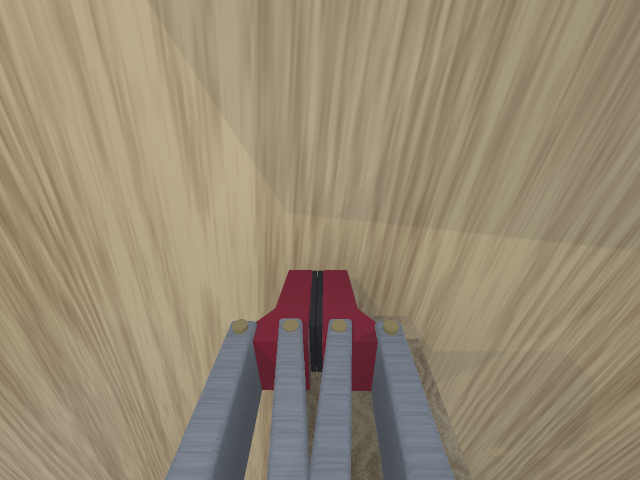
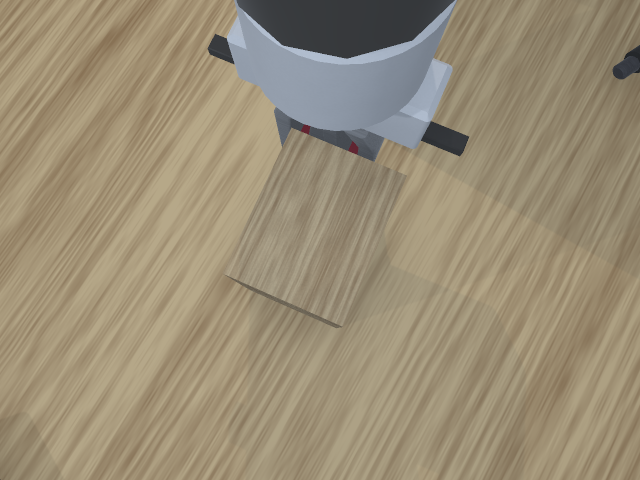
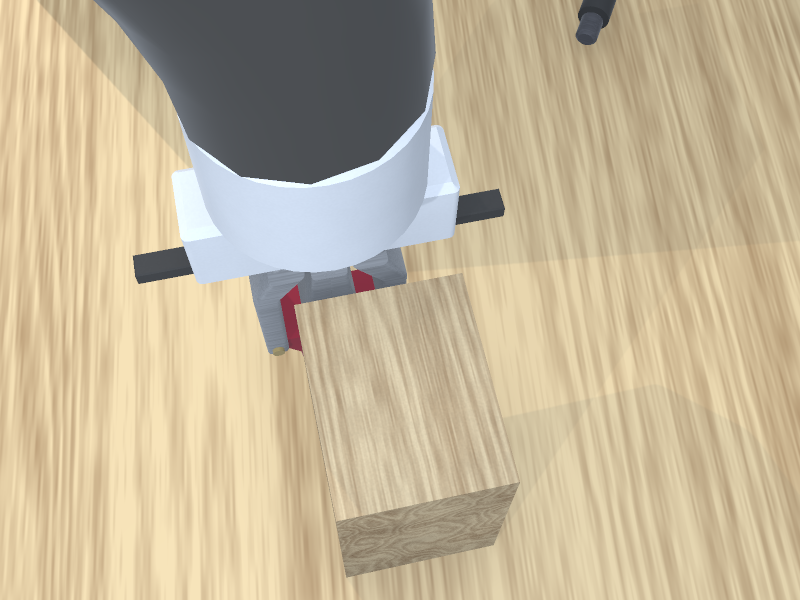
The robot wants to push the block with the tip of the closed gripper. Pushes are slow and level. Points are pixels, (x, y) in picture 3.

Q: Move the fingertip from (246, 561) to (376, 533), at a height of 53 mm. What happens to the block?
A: It slides, and turns counterclockwise by about 35° (seen from above).
